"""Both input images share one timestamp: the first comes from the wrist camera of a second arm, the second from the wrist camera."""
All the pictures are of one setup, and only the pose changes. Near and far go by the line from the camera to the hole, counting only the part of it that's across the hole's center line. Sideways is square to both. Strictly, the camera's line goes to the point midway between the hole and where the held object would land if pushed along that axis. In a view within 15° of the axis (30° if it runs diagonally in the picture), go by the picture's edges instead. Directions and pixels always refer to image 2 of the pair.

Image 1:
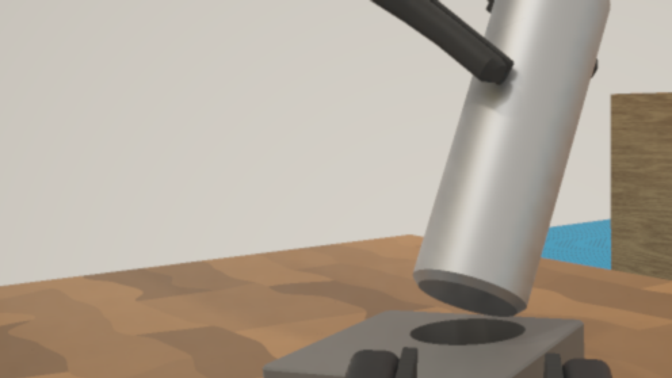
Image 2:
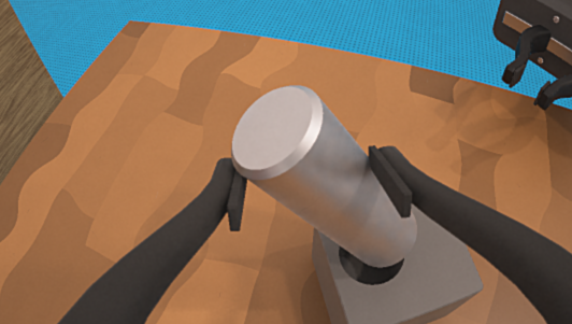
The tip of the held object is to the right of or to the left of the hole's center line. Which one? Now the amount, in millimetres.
Right, 2.2 mm
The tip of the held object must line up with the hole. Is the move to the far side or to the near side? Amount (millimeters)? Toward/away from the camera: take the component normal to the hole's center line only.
Near side, 6.2 mm
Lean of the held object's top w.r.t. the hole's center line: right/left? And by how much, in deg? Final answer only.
Left, 27°
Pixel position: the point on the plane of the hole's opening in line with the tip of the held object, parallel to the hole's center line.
(381, 243)
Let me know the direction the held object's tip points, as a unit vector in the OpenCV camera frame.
[0.60, 0.49, 0.64]

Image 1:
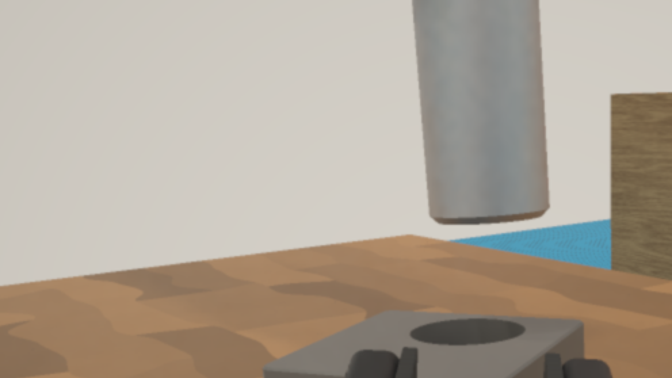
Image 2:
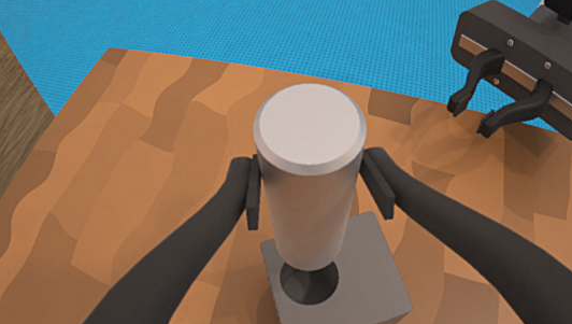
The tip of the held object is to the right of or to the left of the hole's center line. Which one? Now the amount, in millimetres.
Left, 1.3 mm
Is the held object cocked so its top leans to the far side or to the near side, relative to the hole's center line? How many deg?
Near side, 3°
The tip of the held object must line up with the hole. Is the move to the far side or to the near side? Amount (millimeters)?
Near side, 8.4 mm
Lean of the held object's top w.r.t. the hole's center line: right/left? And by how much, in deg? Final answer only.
0°
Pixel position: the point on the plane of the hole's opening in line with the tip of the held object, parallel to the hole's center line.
(307, 261)
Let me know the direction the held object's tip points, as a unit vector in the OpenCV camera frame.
[0.12, 0.54, 0.83]

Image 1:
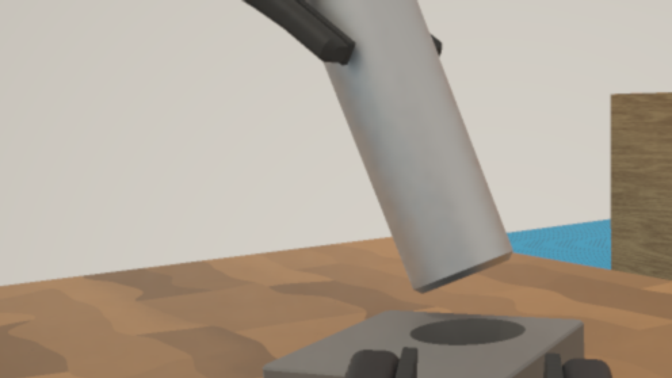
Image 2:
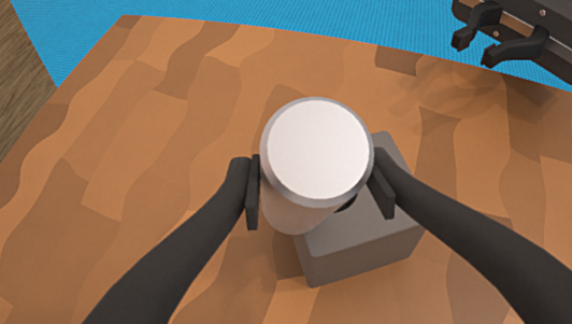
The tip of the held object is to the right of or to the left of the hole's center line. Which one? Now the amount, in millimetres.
Left, 17.4 mm
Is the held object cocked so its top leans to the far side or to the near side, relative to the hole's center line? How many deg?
Near side, 20°
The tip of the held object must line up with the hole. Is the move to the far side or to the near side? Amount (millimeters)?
Far side, 16.5 mm
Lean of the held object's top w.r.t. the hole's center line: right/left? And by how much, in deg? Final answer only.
Right, 6°
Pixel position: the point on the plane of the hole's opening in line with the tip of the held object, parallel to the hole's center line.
(294, 213)
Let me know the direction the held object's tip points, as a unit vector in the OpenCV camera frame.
[0.03, 0.29, 0.96]

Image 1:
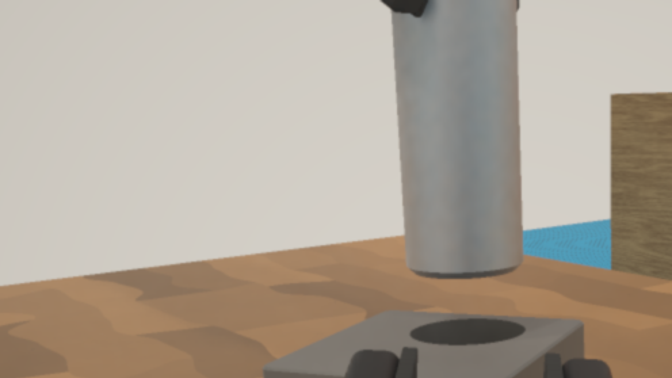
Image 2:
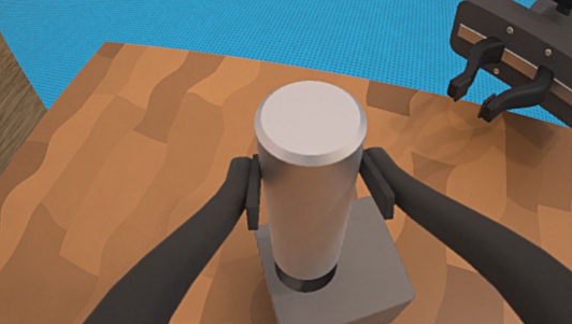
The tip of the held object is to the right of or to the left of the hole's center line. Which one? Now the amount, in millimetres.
0.0 mm
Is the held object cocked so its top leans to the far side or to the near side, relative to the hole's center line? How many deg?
0°
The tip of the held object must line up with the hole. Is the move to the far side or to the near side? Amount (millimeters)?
Near side, 0.1 mm
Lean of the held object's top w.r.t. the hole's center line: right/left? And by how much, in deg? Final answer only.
0°
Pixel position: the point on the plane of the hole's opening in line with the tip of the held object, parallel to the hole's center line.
(305, 262)
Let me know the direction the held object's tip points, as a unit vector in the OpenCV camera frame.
[0.10, 0.61, 0.79]
